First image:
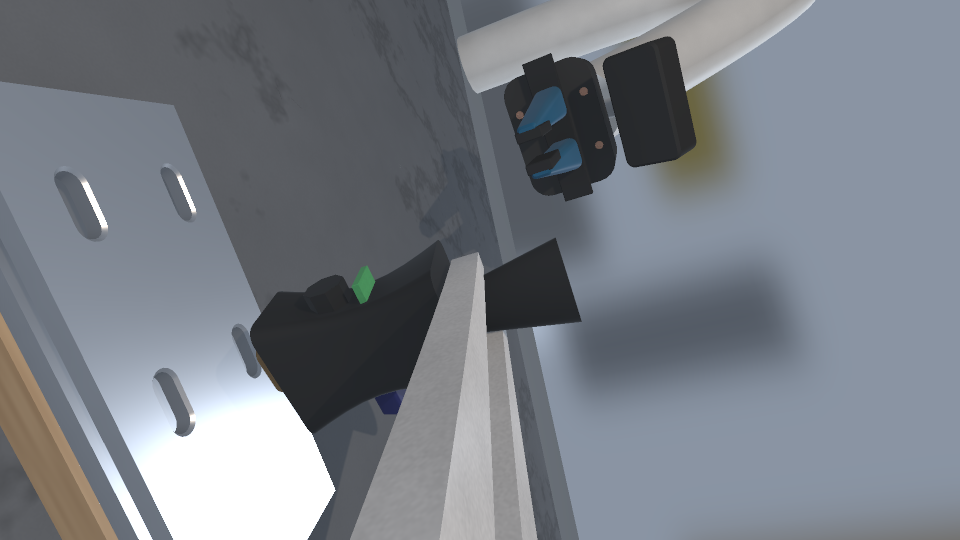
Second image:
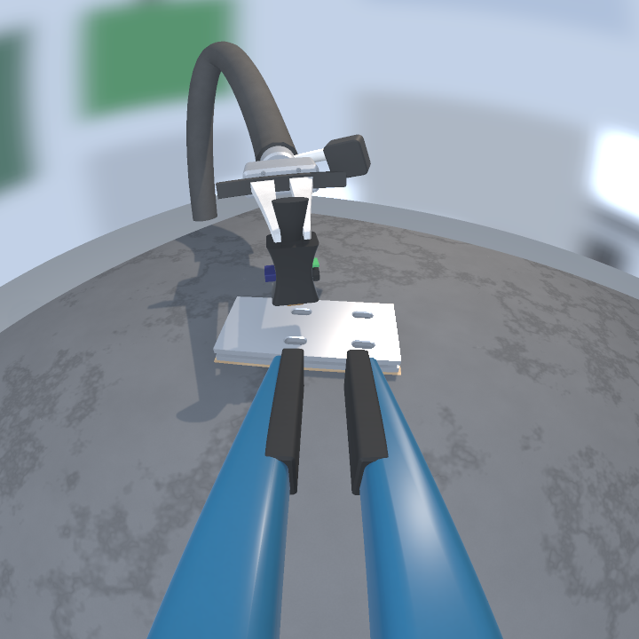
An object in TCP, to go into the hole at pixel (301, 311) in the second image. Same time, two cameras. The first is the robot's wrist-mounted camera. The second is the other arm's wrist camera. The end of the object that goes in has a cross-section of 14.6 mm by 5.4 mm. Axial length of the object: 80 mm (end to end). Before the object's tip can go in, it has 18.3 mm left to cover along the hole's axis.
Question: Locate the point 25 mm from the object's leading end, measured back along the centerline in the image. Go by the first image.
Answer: (357, 343)
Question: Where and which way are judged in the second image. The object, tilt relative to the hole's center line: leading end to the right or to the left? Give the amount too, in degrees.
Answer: 1 degree left
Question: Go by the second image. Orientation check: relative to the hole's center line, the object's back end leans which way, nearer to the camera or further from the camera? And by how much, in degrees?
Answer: 1 degree further
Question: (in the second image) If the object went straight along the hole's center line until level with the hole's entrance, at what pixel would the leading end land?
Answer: (296, 321)
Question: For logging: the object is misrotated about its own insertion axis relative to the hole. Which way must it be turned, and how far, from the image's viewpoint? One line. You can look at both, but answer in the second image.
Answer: clockwise 14 degrees
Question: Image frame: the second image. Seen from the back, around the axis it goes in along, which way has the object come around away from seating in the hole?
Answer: Counterclockwise
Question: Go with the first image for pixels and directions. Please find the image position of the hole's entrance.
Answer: (174, 402)
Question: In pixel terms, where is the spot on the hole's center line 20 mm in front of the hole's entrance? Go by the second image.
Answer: (300, 291)
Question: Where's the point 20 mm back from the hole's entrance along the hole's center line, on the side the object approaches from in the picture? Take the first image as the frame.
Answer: (248, 381)
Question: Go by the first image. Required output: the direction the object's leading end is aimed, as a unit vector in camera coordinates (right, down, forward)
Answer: [-0.94, 0.29, 0.16]
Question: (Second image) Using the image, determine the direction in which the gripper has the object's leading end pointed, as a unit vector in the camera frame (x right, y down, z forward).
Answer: [-0.01, 0.76, 0.65]
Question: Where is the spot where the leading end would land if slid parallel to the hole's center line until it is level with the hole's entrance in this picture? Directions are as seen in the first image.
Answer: (209, 386)
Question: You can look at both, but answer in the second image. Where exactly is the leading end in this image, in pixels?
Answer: (295, 303)
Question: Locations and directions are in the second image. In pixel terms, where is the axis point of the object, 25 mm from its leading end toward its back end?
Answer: (293, 275)
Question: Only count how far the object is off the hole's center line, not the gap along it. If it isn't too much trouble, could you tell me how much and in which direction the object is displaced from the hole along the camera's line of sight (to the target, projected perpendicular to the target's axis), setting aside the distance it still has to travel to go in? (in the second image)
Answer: 12.2 mm toward the camera
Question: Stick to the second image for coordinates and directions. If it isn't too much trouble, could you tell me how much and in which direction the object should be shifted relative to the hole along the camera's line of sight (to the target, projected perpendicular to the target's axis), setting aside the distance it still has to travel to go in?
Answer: 12.2 mm away from the camera
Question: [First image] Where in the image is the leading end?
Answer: (270, 369)
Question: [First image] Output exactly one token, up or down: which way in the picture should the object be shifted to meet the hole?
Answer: down
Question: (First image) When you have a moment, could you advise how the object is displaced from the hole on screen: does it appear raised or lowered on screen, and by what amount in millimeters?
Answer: Raised, 1.3 mm
